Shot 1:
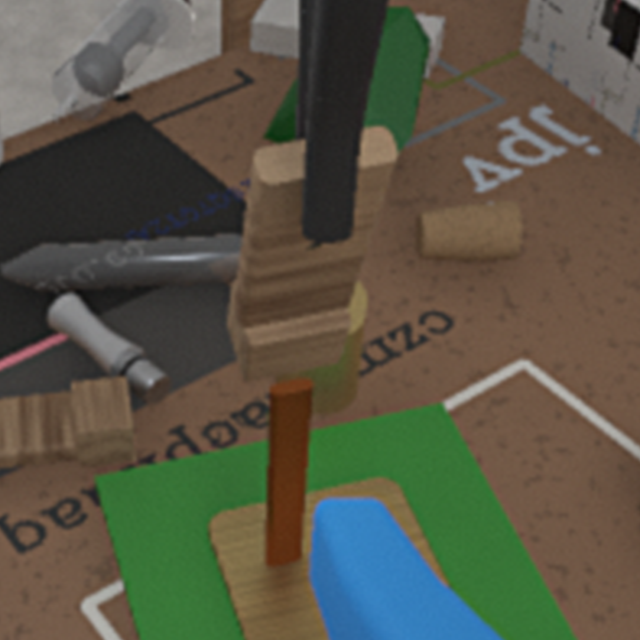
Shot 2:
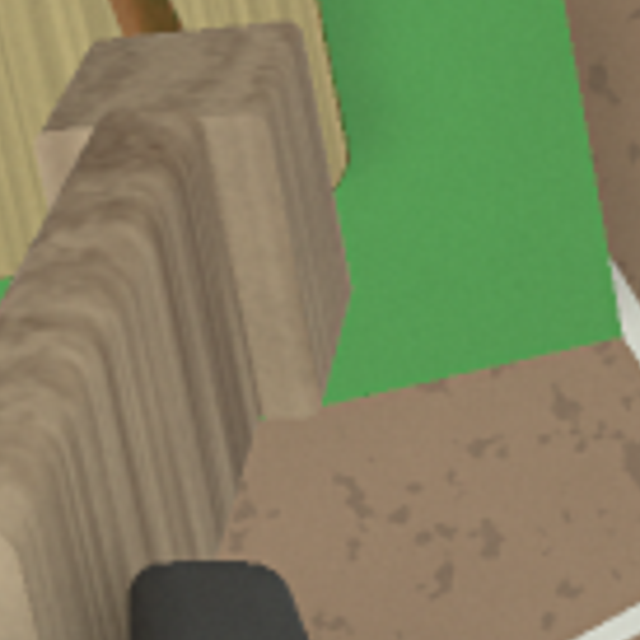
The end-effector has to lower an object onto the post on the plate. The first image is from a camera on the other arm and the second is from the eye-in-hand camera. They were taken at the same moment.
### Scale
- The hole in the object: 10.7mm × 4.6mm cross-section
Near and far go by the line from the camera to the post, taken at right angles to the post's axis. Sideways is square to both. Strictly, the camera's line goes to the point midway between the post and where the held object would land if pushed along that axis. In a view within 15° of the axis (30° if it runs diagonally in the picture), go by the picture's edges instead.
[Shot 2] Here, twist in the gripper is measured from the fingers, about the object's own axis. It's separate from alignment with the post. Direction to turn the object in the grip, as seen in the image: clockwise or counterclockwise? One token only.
clockwise

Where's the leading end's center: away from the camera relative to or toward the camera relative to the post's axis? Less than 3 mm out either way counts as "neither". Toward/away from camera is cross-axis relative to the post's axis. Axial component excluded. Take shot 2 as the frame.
neither

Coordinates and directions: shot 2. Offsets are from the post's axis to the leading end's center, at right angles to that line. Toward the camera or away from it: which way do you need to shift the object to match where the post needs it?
Away

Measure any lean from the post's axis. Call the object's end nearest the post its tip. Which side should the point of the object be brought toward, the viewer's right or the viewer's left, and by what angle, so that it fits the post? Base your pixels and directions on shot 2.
The viewer's left, 19°

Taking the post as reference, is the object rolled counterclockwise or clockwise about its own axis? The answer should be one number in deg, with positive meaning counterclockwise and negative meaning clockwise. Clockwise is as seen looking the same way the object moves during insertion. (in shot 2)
-1

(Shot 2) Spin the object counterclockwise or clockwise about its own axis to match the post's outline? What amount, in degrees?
counterclockwise, 1 degree

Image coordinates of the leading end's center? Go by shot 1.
[283, 341]

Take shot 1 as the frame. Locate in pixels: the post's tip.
[291, 386]

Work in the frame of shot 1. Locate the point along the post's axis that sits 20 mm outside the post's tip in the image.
[294, 317]

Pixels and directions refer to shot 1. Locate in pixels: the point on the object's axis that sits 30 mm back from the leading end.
[300, 265]

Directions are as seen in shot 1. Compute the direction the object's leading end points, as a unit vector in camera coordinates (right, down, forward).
[-0.03, 0.36, 0.93]

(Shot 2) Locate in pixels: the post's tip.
[195, 127]

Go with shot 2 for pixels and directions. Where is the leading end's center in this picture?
[220, 169]

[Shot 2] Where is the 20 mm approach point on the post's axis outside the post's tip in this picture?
[244, 236]

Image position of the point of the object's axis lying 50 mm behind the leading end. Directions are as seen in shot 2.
[53, 578]

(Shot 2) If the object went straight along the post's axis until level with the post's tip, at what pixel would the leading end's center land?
[188, 99]

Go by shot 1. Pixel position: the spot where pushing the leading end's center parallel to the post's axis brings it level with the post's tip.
[281, 388]
